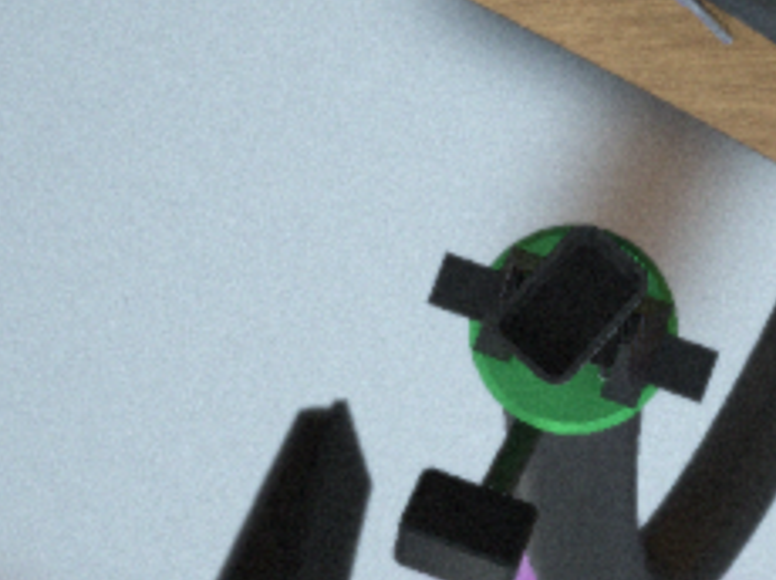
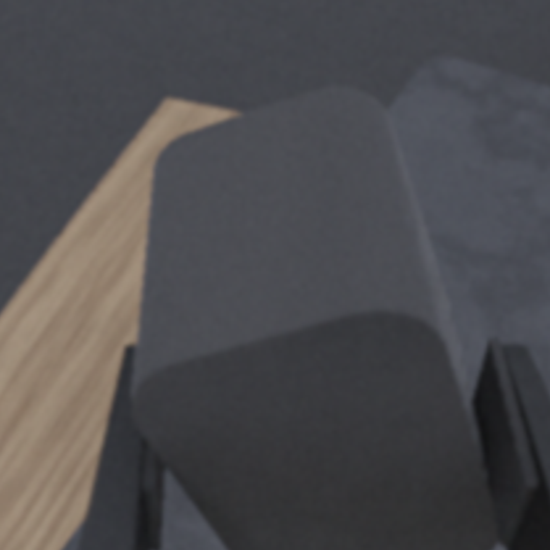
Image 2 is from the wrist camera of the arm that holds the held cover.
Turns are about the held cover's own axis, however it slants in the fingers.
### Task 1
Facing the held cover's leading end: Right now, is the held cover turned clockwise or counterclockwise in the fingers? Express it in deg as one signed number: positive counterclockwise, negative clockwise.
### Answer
-22

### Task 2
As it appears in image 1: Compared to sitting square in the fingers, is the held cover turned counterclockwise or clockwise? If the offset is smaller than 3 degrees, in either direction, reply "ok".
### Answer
Clockwise

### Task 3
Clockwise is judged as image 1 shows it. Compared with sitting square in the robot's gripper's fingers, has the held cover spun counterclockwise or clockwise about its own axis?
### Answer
Clockwise
